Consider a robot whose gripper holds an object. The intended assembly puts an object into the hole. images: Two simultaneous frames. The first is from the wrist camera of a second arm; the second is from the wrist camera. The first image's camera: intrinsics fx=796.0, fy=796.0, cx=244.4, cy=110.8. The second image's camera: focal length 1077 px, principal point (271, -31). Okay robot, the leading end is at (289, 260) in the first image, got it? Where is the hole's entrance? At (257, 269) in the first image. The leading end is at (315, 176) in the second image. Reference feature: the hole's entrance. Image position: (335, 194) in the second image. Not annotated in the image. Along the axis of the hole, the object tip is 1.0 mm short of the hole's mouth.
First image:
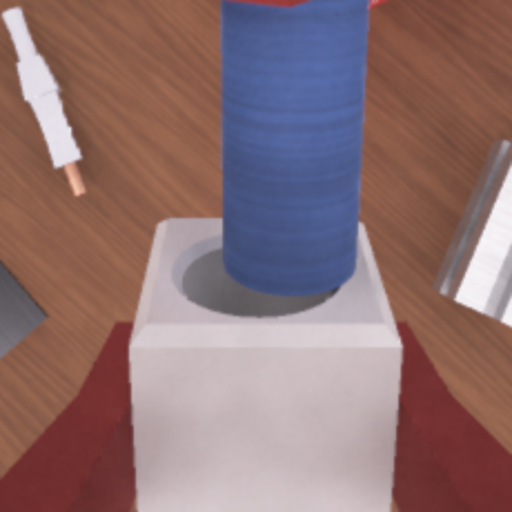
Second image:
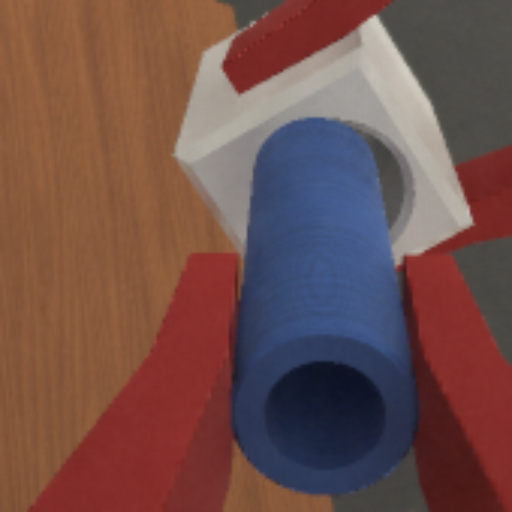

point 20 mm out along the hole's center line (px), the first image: (258, 143)
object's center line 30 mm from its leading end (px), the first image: (293, 66)
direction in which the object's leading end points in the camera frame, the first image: [0.00, 0.95, 0.31]
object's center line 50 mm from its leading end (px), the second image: (322, 352)
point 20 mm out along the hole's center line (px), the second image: (340, 253)
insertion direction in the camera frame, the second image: [0.02, -0.21, 0.98]
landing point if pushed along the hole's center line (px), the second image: (315, 173)
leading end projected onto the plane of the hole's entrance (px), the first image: (289, 266)

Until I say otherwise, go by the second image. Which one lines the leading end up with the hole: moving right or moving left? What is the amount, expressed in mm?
right, 3.1 mm

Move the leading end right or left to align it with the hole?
right

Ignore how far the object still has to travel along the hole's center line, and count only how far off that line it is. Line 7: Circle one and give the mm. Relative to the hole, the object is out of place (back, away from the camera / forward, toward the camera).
Forward, toward the camera, 3.8 mm

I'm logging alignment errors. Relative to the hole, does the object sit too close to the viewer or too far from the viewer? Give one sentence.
It sits too close to the viewer.

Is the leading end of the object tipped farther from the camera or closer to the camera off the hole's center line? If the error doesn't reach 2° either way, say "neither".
neither

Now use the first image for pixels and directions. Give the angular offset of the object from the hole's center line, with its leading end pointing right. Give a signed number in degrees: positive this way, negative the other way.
0

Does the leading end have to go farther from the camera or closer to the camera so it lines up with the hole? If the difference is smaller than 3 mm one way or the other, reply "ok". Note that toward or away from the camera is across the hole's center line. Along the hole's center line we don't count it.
ok

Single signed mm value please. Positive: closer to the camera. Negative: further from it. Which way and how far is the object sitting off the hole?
-1.1
